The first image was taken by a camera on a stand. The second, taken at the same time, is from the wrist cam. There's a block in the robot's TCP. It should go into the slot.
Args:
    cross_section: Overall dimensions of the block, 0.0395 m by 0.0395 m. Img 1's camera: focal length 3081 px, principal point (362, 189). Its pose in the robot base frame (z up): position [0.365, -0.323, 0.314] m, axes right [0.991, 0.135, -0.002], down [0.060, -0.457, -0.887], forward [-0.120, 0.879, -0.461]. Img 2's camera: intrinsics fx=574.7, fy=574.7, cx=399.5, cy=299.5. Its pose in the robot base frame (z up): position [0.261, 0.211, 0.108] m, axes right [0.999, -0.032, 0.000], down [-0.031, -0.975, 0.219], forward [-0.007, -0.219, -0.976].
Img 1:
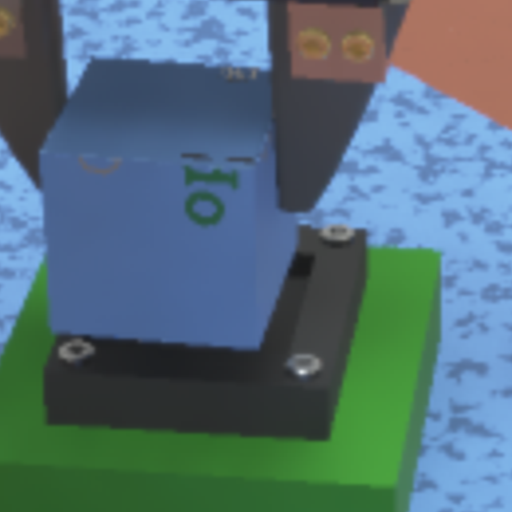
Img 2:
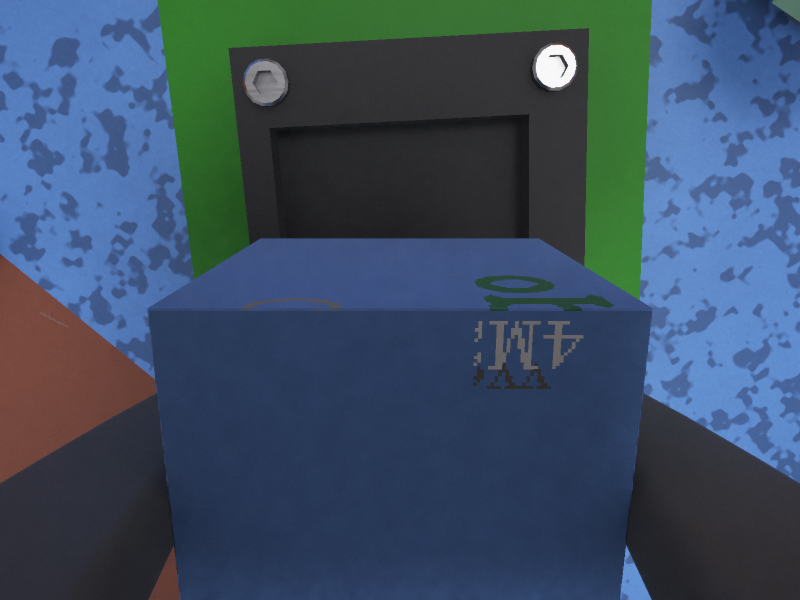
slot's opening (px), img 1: (201, 297)
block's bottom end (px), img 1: (177, 287)
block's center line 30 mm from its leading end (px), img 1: (171, 149)
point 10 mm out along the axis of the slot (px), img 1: (200, 252)
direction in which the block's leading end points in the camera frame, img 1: [0.01, 0.87, 0.49]
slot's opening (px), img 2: (405, 250)
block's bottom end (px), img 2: (399, 368)
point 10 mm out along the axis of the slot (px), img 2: (405, 259)
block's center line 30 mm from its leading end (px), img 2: (400, 477)
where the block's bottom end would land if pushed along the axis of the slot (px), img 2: (399, 346)
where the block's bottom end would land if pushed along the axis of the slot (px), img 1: (178, 338)
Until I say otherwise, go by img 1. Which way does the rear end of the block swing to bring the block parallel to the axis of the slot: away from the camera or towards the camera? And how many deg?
away, 1.7°
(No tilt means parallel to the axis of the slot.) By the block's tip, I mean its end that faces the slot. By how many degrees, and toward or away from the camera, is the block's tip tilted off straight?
1.7 degrees, away from the camera.
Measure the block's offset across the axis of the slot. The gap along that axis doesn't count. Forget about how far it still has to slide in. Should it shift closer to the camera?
No
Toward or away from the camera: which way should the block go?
Away from the camera
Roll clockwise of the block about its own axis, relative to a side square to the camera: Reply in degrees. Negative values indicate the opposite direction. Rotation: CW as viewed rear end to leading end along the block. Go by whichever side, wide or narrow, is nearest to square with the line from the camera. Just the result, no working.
13.8
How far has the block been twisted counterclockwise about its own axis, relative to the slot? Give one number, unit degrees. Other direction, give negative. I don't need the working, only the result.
-2.9
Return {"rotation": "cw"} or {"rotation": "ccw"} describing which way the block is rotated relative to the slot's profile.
{"rotation": "cw"}
